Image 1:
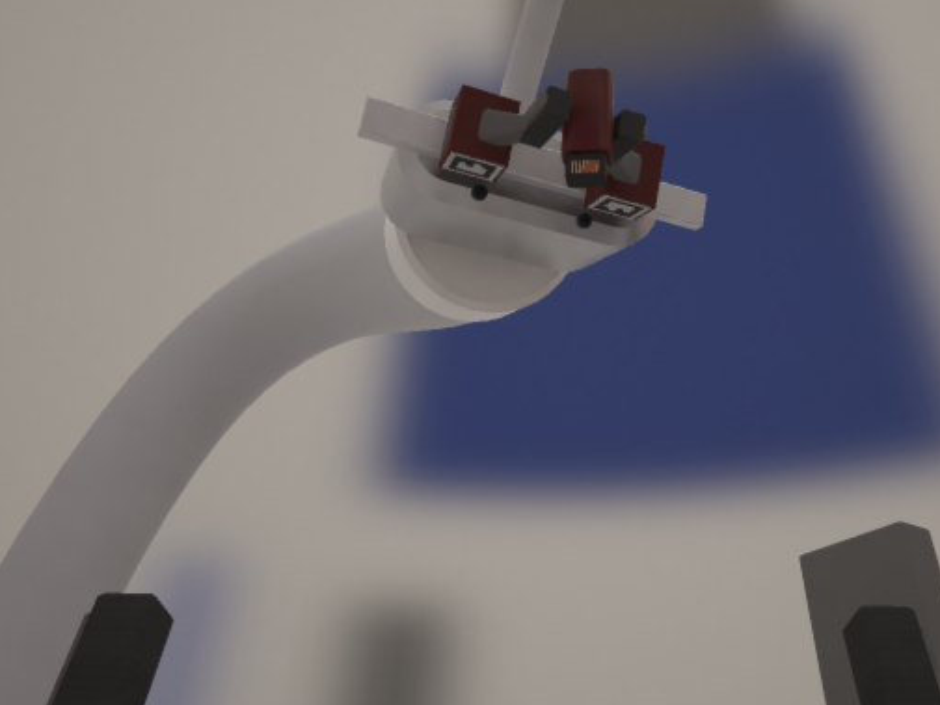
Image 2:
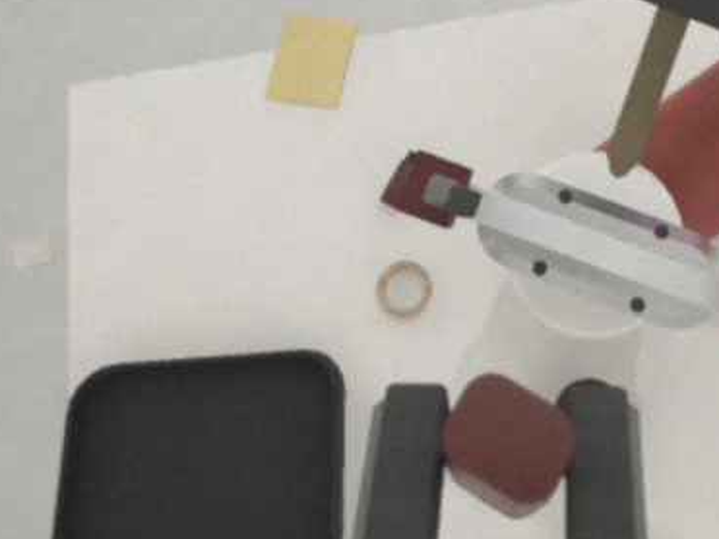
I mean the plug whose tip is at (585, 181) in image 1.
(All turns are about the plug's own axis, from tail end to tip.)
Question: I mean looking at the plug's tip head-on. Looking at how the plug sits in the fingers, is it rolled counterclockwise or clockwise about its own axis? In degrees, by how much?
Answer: Counterclockwise, 28.0°
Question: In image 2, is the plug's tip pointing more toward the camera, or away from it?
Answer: Away
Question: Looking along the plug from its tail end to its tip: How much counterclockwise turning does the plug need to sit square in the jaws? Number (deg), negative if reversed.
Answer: +28.0
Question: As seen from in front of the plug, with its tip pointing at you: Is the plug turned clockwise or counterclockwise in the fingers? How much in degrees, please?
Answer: Counterclockwise, 28.0°
